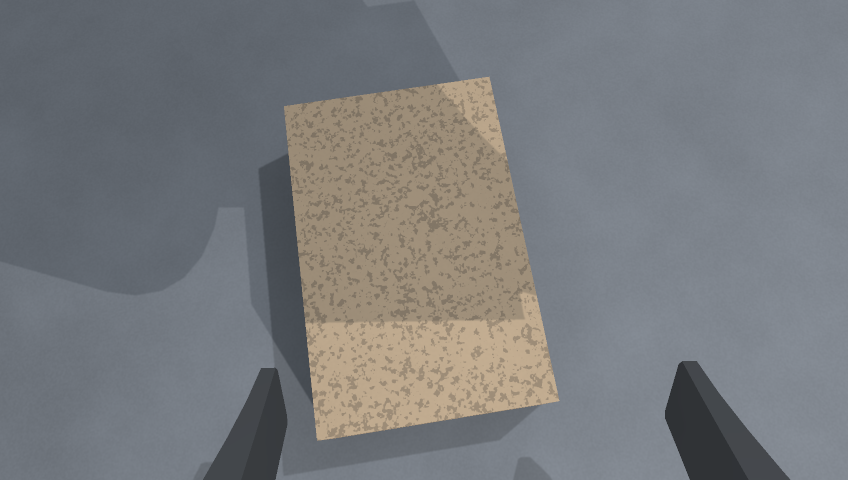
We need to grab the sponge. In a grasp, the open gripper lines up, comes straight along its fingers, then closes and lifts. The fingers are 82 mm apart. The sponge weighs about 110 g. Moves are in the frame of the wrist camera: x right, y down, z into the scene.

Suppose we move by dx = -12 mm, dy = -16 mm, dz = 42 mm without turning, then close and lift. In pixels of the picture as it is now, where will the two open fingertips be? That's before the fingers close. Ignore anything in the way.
(274, 297) and (567, 293)

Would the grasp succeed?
Yes

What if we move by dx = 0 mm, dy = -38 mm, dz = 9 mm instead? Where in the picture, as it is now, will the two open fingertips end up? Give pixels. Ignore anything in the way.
(291, 214) and (655, 208)

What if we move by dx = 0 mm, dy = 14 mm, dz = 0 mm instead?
(282, 460) and (671, 454)

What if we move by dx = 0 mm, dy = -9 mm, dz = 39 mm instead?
(315, 326) and (613, 321)

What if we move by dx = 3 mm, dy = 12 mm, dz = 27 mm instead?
(318, 411) and (639, 406)

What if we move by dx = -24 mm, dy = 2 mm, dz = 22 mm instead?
(206, 379) and (537, 374)
